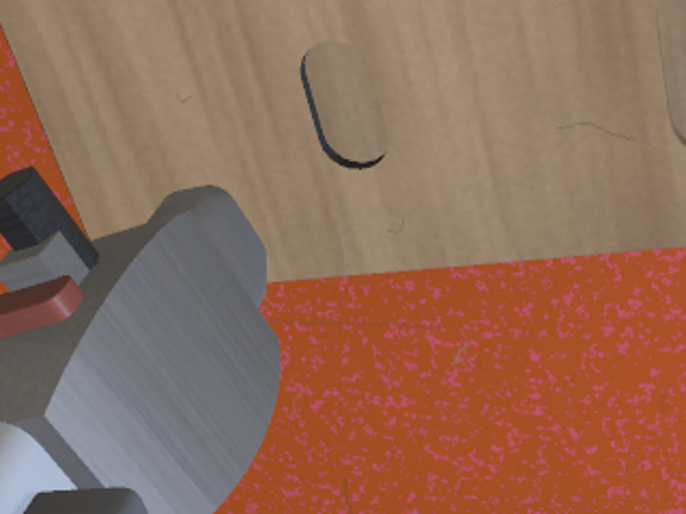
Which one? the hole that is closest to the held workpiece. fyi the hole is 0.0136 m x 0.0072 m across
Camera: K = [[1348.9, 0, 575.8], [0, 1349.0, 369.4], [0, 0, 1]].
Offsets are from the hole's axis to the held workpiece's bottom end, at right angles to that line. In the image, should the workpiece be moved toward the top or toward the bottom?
Top

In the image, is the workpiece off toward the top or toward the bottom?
Bottom

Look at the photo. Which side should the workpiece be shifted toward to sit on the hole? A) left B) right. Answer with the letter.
B

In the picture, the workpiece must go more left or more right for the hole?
More right

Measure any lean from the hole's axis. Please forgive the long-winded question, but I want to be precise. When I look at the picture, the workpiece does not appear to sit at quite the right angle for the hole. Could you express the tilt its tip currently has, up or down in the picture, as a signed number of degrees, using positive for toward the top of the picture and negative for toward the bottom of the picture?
+5.6°

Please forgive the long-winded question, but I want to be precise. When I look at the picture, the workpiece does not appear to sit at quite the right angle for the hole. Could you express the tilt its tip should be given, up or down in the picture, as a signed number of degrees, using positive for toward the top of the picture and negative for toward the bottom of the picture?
-5.6°

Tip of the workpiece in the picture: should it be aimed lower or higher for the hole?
lower

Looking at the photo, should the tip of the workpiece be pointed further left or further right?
It should be pointed further left.

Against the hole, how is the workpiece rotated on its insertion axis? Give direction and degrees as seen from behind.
Anticlockwise 13.7°
